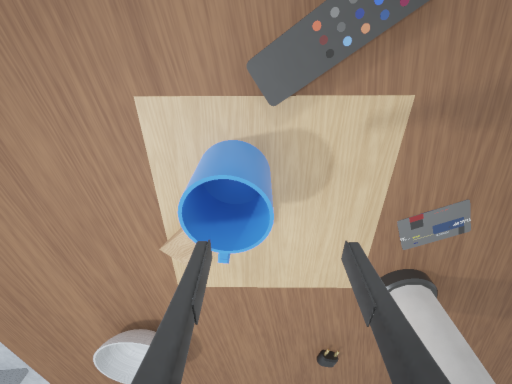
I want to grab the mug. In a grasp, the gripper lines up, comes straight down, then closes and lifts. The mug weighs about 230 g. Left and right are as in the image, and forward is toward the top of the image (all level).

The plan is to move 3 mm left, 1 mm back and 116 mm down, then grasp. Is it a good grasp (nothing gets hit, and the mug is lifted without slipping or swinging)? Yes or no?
No

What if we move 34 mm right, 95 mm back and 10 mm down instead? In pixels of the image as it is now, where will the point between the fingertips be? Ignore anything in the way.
[315, 334]

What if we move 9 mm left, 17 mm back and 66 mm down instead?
[259, 207]

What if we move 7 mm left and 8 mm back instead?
[264, 259]

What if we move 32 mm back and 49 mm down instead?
[271, 235]
